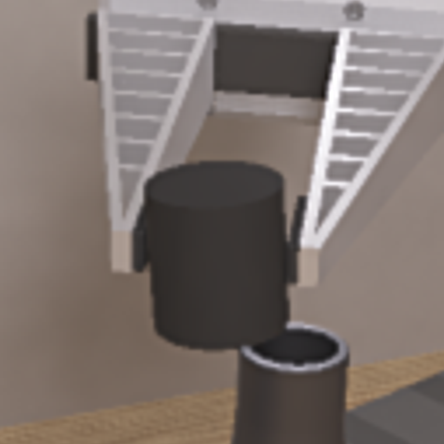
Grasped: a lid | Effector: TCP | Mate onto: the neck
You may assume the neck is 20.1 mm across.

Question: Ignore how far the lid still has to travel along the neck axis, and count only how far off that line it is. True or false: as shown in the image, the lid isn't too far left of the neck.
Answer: False
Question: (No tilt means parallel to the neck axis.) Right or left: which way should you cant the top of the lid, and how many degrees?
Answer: Right, 5 degrees
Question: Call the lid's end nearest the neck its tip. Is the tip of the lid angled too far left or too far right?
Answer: Too far right
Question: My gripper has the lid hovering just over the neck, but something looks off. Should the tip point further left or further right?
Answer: Further left.
